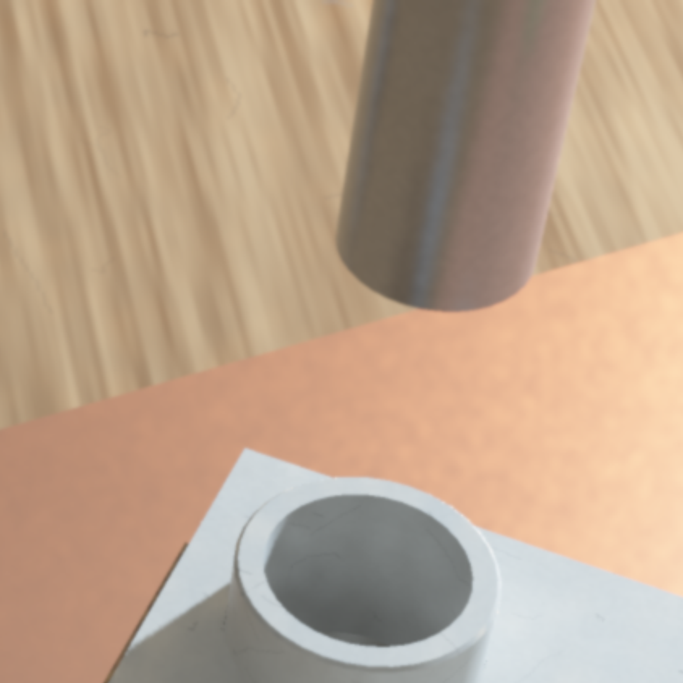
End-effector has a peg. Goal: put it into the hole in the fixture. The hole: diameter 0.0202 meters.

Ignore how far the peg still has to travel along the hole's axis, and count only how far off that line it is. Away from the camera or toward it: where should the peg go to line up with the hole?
Toward it
